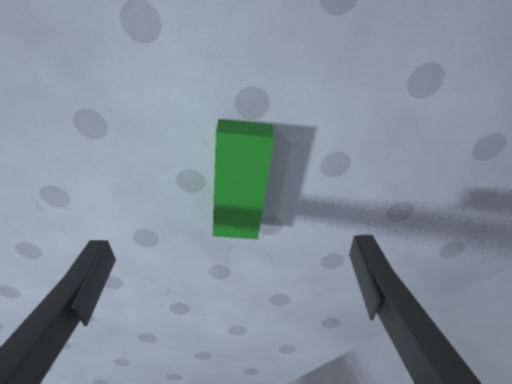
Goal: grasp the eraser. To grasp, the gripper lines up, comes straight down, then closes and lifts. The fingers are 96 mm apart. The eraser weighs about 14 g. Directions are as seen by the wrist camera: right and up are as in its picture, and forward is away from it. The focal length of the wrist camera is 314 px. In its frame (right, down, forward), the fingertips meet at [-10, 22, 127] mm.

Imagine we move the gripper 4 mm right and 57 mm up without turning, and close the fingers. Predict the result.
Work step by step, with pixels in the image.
Open fingertips: [123, 107] and [361, 102]
Their height above the table: 6 mm
Way in: clear.
Between the pads: nothing. They close 2 mm to the side of it.
Answer: The fingers miss it, and close on air.
